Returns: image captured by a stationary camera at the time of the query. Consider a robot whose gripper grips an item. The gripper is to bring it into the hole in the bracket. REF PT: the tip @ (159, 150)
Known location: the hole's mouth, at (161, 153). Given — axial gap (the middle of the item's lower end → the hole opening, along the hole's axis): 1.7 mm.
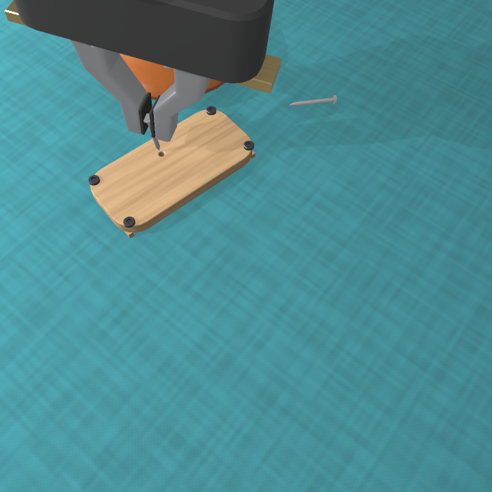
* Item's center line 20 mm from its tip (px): (152, 130)
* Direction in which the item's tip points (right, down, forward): [0.05, 0.38, 0.92]
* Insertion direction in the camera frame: [0.01, 0.49, 0.87]
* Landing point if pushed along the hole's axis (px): (159, 151)

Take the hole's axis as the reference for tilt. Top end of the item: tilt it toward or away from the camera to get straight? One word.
away

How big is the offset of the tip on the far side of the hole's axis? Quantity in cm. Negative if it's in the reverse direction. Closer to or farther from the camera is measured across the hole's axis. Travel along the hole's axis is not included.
0.18

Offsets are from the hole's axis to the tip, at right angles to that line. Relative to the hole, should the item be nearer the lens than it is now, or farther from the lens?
Nearer
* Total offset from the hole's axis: 0.21 cm
